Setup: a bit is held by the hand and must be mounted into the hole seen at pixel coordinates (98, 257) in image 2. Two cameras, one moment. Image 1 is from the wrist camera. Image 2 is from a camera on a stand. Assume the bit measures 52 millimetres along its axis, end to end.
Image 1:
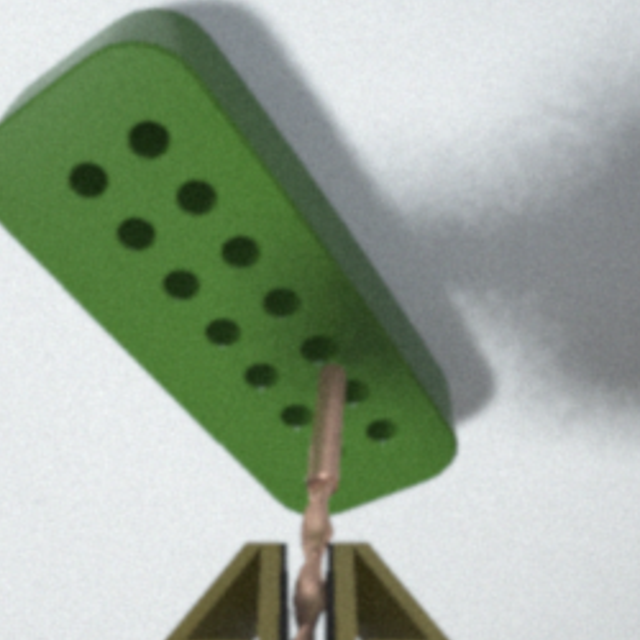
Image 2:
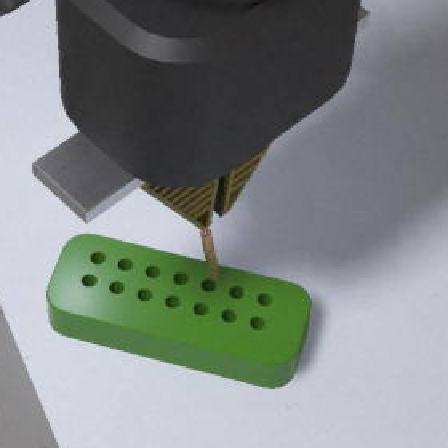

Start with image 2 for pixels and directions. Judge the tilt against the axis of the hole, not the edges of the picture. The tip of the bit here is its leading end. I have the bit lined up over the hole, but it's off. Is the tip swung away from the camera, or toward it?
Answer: Toward the camera.

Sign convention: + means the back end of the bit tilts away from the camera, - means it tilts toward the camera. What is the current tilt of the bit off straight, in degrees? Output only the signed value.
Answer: +3

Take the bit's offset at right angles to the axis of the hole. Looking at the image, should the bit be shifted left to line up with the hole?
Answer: Yes

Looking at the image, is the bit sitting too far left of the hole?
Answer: No

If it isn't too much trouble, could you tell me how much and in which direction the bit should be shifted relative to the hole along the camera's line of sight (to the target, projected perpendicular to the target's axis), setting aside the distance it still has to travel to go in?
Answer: 9.7 mm away from the camera

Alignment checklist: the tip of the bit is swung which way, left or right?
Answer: right
